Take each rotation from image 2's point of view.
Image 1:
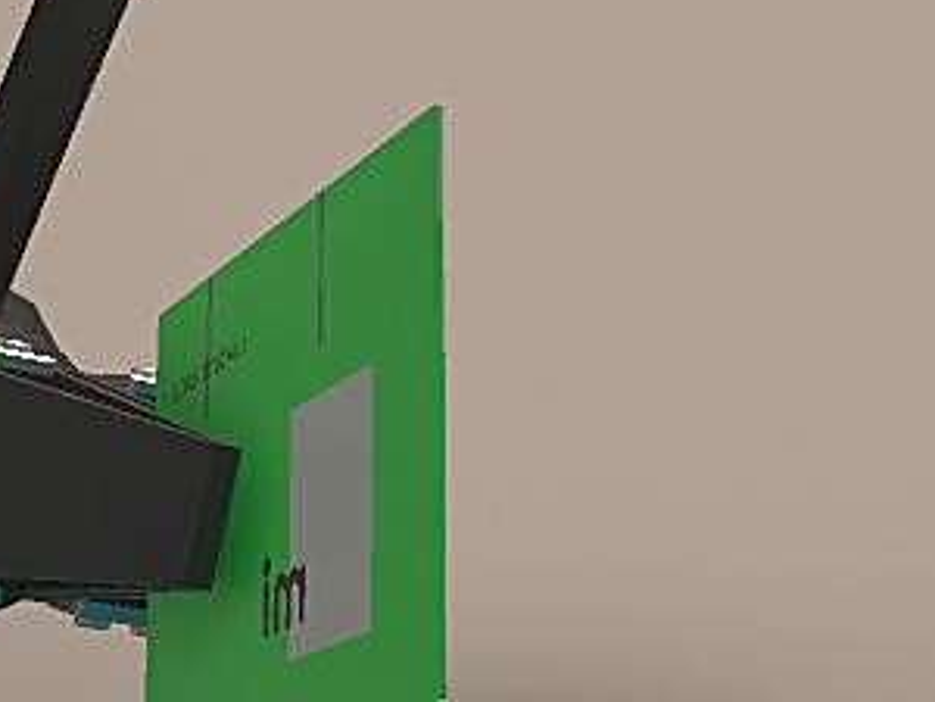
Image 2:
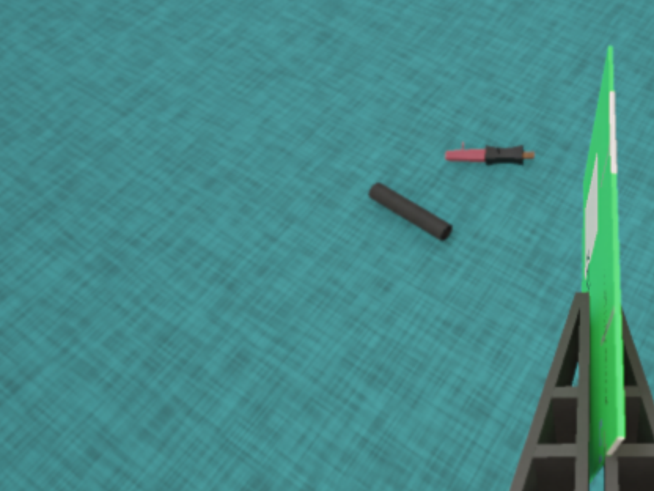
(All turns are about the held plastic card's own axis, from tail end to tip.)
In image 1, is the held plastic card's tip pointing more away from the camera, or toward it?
Toward

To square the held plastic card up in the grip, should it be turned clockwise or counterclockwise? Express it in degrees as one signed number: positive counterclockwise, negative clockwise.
7

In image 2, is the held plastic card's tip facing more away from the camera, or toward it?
Away

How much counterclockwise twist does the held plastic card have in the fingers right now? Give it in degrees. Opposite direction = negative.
-7
